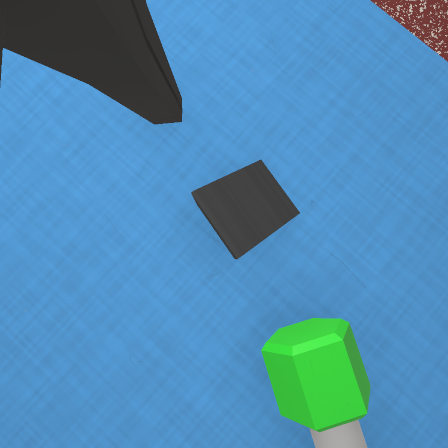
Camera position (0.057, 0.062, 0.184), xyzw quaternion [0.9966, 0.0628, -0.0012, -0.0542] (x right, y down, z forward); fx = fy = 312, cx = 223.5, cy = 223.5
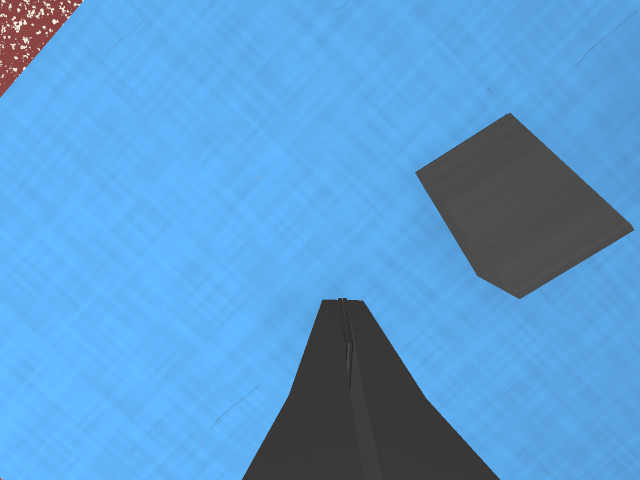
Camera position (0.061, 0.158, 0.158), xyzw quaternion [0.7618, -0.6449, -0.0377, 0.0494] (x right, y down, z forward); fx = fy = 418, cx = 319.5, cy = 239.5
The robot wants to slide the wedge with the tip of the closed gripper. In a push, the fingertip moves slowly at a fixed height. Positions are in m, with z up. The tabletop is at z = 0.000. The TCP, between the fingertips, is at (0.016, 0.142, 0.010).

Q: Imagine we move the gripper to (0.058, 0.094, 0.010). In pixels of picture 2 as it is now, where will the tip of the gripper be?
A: (494, 226)

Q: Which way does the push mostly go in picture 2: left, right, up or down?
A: right

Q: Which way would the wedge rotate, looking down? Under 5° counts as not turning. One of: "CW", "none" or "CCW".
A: none

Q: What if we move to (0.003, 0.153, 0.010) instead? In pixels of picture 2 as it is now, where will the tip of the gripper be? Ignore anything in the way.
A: (304, 344)
